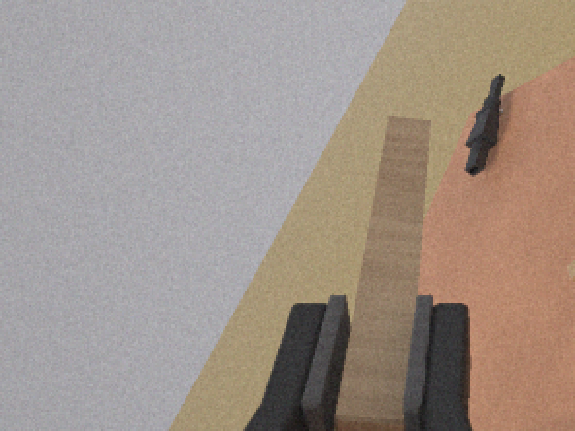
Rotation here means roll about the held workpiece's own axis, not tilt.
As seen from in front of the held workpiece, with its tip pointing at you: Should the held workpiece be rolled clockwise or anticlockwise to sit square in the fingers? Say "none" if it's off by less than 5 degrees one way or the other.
Clockwise

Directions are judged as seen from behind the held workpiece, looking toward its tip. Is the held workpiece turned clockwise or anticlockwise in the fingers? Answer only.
Clockwise

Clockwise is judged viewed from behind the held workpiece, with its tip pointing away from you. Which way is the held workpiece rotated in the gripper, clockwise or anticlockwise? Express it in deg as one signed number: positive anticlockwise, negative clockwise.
-9

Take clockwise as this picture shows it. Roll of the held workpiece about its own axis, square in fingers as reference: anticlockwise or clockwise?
Clockwise
